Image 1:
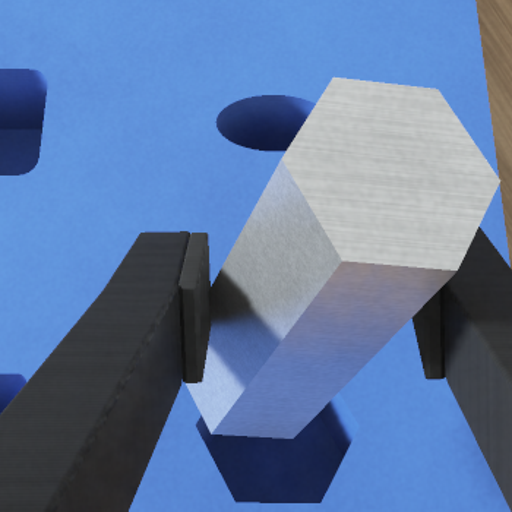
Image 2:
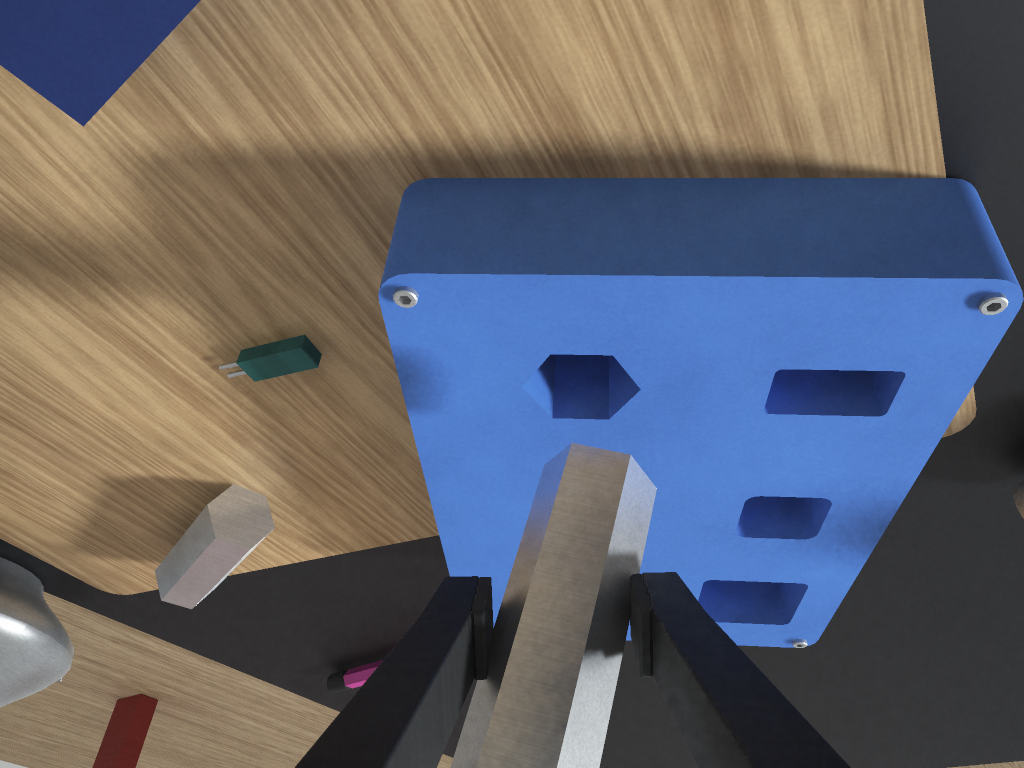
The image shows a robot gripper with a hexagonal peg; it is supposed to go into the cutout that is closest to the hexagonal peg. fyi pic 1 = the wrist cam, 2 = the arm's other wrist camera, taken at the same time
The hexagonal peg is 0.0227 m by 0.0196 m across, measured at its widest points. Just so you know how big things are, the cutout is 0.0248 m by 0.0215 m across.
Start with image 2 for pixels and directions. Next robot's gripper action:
Swing the hexagonal peg's back end 12.1° right, pivoting on its tip. Move the hexagonal peg 4.0 mm left and 3.5 mm closer to the camera. Then guide it straight in.

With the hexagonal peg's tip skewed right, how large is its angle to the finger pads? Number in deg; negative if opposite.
15.7

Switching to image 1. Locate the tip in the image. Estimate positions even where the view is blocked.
(252, 362)

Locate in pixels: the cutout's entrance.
(277, 425)

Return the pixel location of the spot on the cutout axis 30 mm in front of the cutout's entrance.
(284, 365)

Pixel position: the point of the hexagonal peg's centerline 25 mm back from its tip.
(297, 301)

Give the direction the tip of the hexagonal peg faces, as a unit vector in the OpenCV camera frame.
[-0.22, 0.58, 0.79]

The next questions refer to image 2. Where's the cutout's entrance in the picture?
(581, 388)

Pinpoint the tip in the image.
(599, 476)

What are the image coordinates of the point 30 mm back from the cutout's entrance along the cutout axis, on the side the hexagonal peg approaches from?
(578, 514)

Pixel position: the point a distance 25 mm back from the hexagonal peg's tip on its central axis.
(569, 591)

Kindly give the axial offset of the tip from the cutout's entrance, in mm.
19.4

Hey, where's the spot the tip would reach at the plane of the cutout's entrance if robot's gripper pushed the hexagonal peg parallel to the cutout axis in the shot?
(600, 399)

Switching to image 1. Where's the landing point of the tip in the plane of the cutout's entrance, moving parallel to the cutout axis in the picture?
(250, 402)
